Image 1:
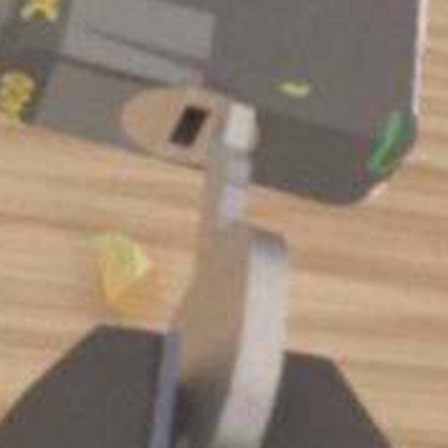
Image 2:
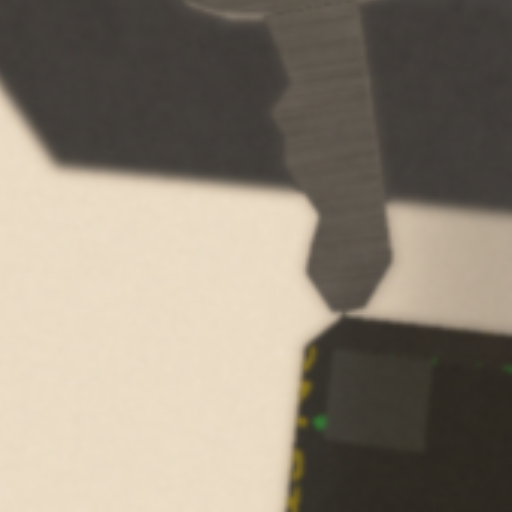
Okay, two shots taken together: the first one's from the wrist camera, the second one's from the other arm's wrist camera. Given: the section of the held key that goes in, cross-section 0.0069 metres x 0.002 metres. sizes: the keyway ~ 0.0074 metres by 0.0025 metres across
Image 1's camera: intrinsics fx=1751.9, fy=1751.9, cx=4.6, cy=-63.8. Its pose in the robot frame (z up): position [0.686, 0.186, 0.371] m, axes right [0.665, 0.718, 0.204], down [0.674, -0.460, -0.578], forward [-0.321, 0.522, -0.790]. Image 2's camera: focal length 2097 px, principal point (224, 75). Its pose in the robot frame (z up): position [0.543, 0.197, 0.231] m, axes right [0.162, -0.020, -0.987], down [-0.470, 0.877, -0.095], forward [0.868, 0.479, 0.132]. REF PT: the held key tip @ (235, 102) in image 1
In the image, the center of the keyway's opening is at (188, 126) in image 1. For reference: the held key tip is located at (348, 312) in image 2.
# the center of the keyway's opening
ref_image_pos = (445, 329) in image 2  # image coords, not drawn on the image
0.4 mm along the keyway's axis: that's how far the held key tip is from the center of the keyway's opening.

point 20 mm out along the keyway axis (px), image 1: (159, 317)
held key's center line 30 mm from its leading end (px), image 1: (208, 360)
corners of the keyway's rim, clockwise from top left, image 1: (186, 103), (212, 110), (191, 148), (166, 142)
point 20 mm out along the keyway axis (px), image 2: (476, 29)
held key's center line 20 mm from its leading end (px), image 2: (308, 20)
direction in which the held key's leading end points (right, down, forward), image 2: [0.13, 0.99, -0.11]
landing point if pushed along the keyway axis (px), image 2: (347, 318)
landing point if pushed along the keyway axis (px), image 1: (235, 98)

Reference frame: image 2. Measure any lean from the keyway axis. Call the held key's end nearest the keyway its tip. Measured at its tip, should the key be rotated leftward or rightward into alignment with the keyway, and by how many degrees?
Leftward, 14.3°

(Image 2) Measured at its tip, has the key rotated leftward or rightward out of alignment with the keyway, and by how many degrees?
Rightward, 14.3°

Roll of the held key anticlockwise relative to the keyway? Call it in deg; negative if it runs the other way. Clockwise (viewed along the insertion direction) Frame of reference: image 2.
-4.8

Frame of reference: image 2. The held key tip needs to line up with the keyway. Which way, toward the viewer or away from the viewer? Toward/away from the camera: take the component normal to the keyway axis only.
toward

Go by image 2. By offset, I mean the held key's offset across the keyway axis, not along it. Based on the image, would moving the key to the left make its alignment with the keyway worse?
Yes

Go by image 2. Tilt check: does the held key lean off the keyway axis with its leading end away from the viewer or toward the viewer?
away

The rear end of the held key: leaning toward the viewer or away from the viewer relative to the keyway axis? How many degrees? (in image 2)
toward, 1.7°

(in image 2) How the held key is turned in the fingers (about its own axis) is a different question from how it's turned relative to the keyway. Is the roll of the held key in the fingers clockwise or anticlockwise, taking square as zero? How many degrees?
clockwise, 17.1°
